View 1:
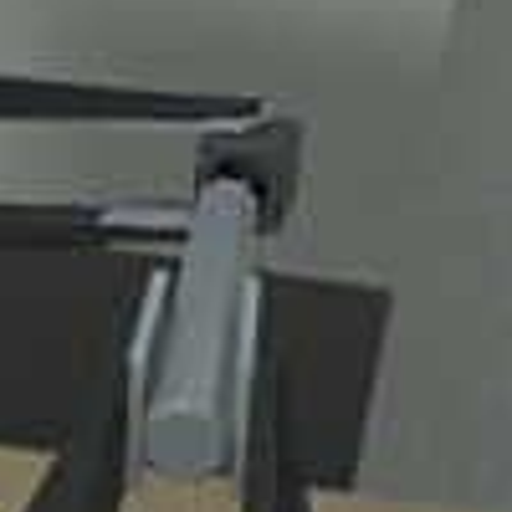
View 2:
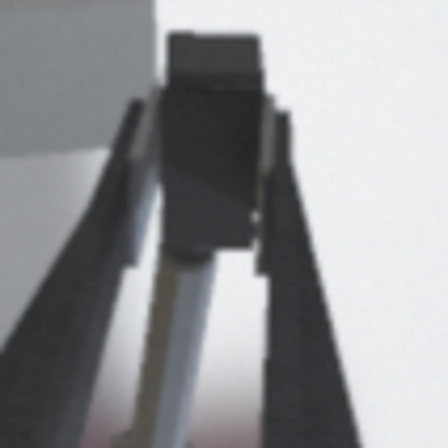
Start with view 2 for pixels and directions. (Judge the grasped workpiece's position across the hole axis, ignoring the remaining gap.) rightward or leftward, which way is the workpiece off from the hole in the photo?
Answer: leftward

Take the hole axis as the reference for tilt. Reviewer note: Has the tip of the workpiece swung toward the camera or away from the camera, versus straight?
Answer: The tip has swung 6° toward the camera.

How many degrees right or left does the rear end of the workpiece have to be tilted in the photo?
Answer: 5° right.
